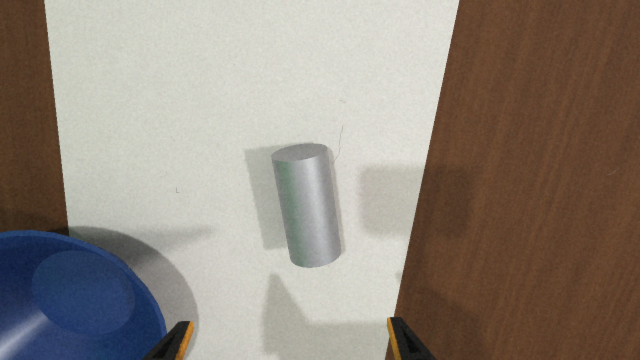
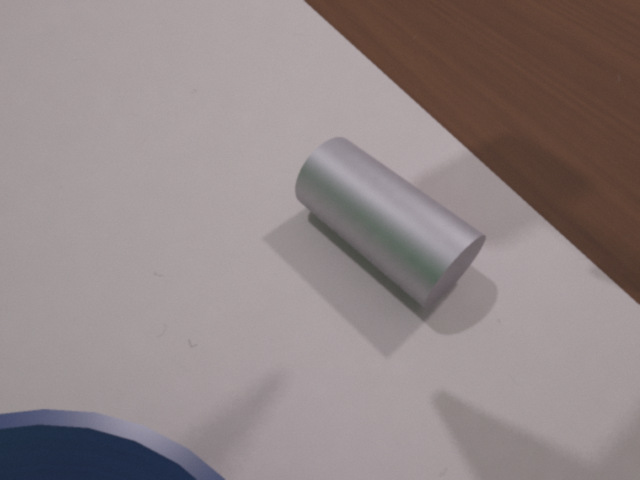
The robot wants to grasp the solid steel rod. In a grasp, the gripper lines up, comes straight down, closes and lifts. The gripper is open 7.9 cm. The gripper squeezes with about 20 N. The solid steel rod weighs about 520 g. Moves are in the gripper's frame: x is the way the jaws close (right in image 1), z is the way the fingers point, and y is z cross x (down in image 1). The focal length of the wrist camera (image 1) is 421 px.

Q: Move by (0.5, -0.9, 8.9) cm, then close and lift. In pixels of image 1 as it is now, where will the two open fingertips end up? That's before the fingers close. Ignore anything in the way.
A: (238, 213) and (370, 211)

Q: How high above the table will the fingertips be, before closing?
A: 3.2 cm

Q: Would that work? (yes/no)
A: no
